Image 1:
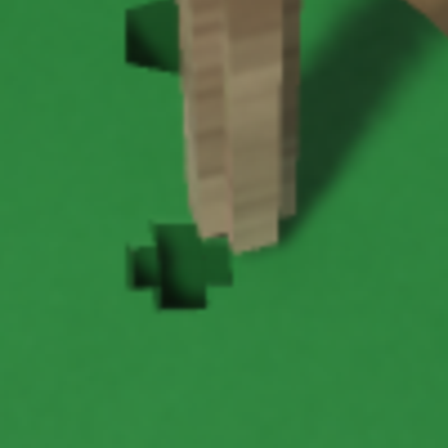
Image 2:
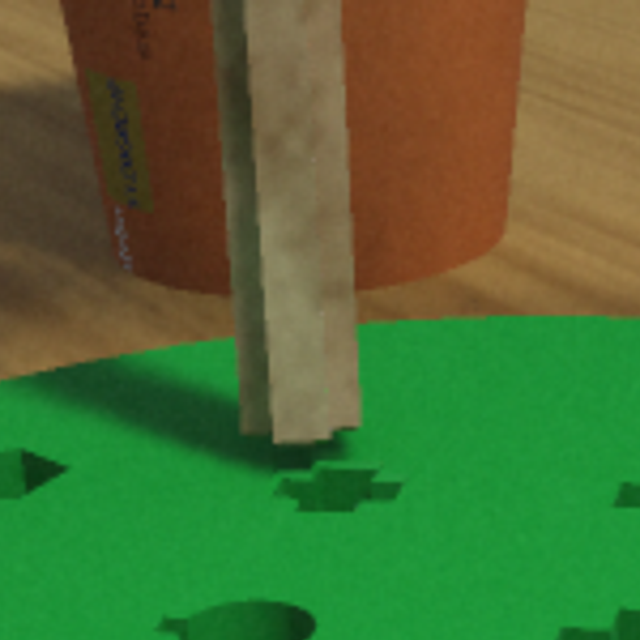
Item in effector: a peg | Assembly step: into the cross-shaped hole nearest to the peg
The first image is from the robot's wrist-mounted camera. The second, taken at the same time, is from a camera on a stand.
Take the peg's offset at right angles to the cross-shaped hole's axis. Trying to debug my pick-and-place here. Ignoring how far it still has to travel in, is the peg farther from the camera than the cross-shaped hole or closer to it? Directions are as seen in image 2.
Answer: Farther
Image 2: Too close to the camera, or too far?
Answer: Too far.
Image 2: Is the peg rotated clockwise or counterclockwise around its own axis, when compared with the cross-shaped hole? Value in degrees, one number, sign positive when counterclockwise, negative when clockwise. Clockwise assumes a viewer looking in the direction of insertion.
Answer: 14
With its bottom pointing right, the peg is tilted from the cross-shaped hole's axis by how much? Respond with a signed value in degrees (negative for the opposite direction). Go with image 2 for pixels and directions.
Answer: 0
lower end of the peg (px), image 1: [241, 211]
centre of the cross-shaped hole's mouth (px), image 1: [181, 263]
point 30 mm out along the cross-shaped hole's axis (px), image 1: [168, 48]
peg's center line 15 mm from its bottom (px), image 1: [240, 109]
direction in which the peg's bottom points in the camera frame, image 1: [-0.01, 0.57, 0.82]
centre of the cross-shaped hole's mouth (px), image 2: [334, 485]
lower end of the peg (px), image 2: [301, 426]
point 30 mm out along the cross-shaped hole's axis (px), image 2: [309, 38]
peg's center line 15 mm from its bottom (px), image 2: [288, 214]
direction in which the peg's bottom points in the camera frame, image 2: [0.06, 0.85, 0.53]
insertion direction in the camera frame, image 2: [0.07, 0.85, 0.53]
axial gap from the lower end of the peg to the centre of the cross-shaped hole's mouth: 2.1 mm
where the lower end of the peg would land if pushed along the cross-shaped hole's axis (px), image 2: [303, 455]
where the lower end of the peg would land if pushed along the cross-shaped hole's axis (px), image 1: [241, 225]
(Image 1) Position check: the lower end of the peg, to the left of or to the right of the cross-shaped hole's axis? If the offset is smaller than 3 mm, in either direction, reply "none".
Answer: right
